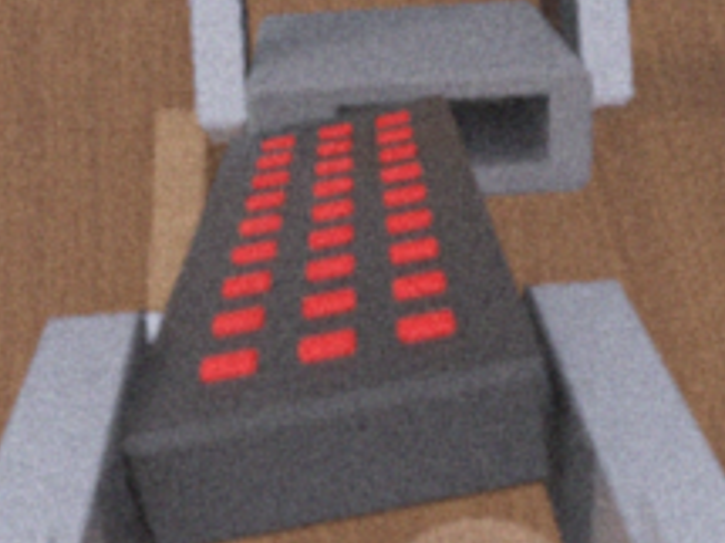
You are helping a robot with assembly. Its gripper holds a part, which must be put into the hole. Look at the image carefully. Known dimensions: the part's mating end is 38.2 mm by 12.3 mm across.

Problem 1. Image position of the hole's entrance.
(443, 134)
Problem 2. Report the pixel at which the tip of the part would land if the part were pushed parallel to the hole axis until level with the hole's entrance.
(343, 138)
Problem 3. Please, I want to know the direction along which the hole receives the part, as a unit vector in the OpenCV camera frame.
[-0.05, -0.44, 0.89]
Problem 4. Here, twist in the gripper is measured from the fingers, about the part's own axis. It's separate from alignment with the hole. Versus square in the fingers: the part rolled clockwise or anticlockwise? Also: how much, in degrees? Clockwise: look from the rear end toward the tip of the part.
Anticlockwise, 8.6°
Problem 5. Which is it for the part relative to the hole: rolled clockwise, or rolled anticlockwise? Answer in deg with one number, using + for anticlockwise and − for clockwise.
8.6
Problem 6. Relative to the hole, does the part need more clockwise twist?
Yes.
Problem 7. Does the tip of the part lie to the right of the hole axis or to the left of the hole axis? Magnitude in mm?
Left, 18.0 mm
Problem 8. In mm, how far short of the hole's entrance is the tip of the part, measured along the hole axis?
6.0 mm
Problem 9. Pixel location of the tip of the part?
(344, 147)
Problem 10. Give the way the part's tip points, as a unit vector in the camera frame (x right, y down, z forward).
[-0.02, -0.39, 0.92]
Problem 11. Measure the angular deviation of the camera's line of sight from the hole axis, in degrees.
16.2°
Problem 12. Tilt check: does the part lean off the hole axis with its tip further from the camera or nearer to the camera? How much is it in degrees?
Further, 3.4°
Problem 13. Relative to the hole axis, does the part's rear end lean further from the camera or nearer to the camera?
Nearer
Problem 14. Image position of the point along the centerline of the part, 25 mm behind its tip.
(343, 182)
